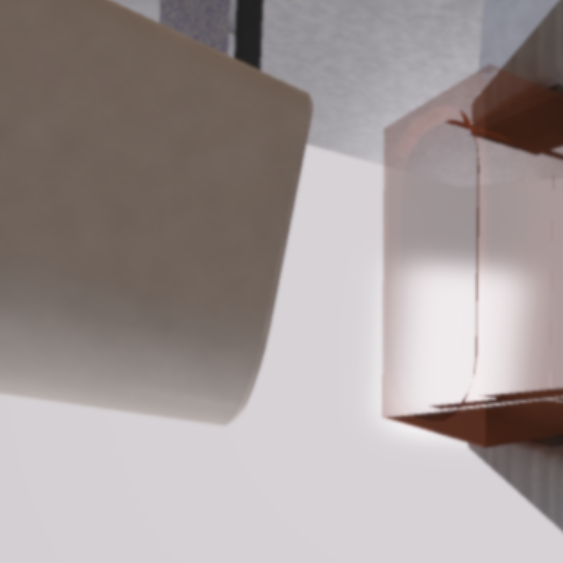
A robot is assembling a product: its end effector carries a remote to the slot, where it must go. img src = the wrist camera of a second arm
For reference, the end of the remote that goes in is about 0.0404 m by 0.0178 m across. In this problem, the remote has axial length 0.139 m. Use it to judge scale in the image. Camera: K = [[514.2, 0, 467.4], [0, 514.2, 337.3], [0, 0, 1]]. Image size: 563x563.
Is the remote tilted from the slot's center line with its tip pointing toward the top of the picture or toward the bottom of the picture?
Down
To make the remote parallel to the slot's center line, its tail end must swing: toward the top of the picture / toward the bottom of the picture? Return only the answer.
Down
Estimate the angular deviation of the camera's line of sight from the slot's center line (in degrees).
57 deg
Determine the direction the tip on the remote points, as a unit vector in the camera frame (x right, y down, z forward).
[0.84, 0.24, 0.48]
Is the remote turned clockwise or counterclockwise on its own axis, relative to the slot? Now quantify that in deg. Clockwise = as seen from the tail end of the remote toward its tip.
Counterclockwise, 21 deg
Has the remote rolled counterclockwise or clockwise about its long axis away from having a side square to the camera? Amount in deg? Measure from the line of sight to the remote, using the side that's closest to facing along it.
Counterclockwise, 32 deg
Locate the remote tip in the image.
(273, 250)
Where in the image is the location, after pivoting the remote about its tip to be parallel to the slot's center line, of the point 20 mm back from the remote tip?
(47, 227)
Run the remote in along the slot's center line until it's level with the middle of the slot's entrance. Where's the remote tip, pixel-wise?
(449, 267)
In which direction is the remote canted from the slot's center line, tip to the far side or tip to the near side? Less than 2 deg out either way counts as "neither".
Near side
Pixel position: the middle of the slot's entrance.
(426, 266)
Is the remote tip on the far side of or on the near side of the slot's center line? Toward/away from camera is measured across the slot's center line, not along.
Near side
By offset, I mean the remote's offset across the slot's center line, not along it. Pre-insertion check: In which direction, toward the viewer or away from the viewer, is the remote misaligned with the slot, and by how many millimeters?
Toward the viewer, 6 mm
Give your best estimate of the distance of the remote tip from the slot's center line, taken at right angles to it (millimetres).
6 mm
